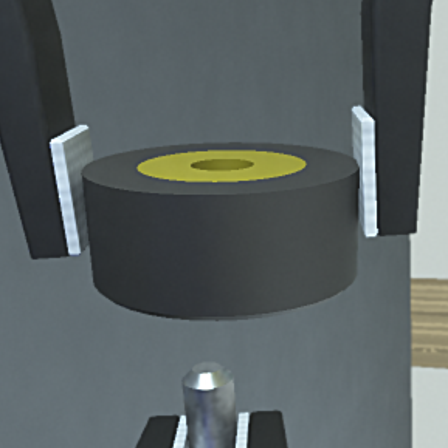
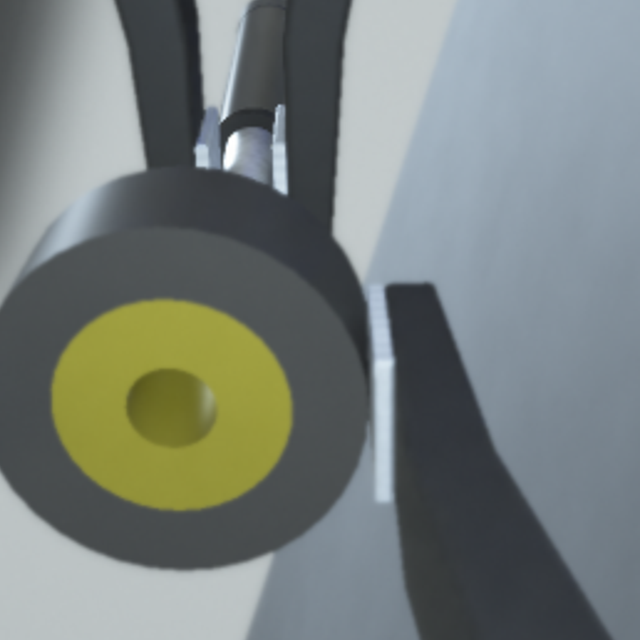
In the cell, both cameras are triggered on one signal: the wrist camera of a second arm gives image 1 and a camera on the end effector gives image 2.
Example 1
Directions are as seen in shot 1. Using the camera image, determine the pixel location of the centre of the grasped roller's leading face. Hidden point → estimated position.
[226, 275]

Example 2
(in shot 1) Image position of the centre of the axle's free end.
[206, 367]

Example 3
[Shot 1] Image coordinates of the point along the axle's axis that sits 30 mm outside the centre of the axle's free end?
[186, 149]

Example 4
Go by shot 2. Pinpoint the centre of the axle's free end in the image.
[238, 257]

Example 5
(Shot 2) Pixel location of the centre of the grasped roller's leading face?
[193, 327]

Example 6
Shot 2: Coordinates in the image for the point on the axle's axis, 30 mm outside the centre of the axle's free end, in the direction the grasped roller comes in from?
[216, 410]

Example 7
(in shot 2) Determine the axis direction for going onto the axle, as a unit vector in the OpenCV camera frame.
[0.00, -0.37, 0.93]

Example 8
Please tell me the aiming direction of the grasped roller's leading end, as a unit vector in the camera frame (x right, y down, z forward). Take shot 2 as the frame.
[0.04, -0.36, 0.93]

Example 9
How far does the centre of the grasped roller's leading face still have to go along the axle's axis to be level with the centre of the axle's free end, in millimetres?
12.8 mm

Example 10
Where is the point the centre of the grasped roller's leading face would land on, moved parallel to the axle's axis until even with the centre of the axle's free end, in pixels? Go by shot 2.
[205, 269]

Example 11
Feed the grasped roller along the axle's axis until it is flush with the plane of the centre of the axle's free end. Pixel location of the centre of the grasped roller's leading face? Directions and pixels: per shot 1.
[233, 362]

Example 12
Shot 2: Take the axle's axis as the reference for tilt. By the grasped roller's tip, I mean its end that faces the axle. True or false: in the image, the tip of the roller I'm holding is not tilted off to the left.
True

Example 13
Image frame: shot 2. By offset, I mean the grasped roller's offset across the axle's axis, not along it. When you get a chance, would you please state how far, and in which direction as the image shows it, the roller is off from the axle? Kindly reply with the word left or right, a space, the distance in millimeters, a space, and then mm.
left 3.4 mm

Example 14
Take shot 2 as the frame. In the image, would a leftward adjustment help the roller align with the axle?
No

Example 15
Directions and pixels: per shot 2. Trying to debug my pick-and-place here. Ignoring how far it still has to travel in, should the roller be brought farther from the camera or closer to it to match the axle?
Closer

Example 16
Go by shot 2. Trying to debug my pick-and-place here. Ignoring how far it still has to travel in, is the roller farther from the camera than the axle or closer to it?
Farther

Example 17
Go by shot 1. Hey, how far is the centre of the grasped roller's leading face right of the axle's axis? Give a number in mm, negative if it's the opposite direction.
3.8

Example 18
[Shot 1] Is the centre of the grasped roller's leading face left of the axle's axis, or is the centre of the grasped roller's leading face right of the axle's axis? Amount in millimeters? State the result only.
Right, 3.8 mm

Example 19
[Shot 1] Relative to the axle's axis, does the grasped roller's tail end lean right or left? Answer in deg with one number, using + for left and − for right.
-2
